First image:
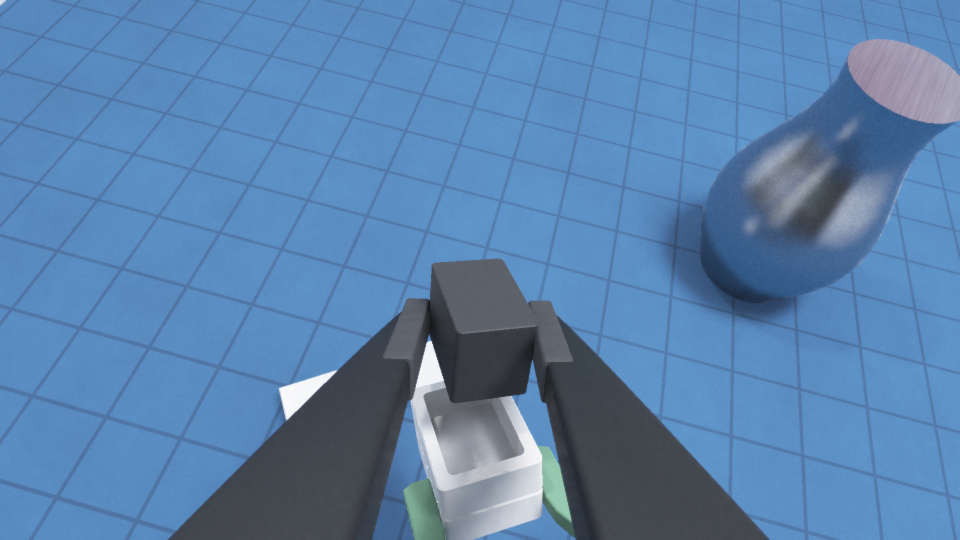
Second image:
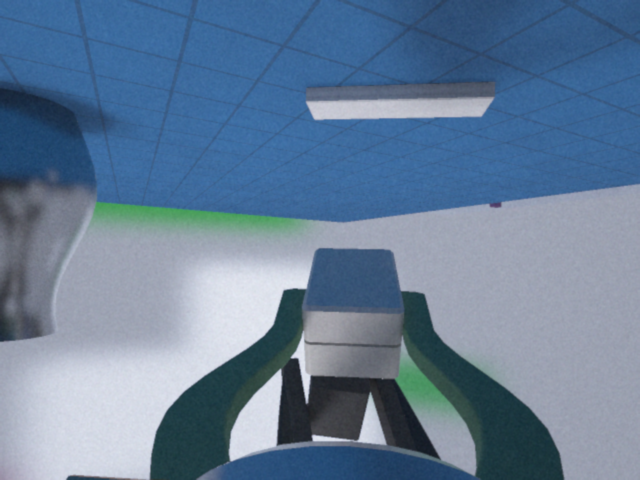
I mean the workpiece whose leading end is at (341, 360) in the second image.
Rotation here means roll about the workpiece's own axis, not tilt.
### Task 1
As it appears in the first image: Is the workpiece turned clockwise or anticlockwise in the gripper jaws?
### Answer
anticlockwise
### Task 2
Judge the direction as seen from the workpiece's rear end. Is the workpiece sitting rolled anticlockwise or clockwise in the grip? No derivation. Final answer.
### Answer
anticlockwise
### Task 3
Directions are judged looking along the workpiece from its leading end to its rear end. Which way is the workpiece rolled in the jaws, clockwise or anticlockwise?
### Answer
clockwise
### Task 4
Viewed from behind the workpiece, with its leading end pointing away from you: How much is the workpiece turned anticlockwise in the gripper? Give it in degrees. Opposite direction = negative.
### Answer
16.0
